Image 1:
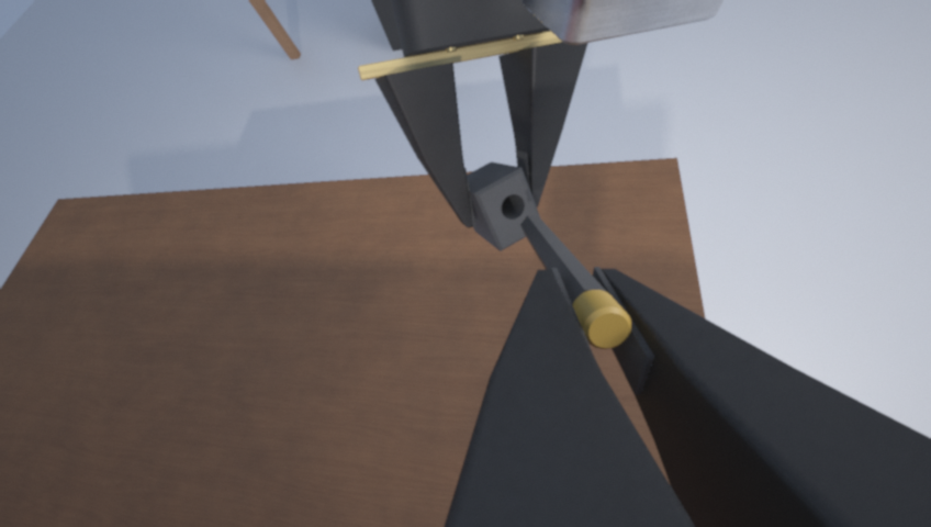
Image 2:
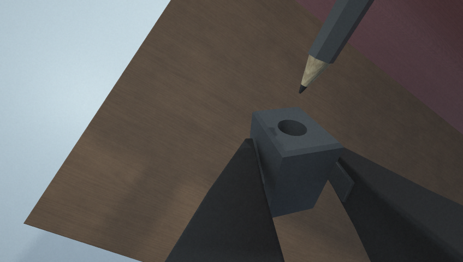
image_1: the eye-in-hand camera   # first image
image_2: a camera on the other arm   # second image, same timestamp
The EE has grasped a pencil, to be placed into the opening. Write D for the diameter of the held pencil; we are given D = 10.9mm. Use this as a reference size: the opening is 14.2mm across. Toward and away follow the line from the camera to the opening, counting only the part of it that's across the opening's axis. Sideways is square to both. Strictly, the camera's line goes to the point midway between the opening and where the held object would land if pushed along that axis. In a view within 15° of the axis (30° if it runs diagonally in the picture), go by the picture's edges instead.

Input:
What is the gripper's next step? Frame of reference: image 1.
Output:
Swing the pencil's rear end 7° toward the top of the picture and 14° away from the viewer, pivoting on its leading end. Move the pencil 0.0024 m toward the top of the picture and 0.0013 m toward the viewer. Then slide it straight in.
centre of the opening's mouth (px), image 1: (512, 207)
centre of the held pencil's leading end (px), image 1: (526, 218)
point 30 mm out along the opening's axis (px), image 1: (537, 218)
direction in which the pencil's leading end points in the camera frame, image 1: [-0.01, -0.34, 0.94]
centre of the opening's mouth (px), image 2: (292, 127)
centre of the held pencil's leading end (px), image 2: (299, 93)
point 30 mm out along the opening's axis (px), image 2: (308, 65)
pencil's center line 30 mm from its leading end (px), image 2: (344, 18)
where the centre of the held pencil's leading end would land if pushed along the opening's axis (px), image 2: (291, 124)
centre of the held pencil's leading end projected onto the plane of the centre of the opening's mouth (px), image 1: (512, 211)
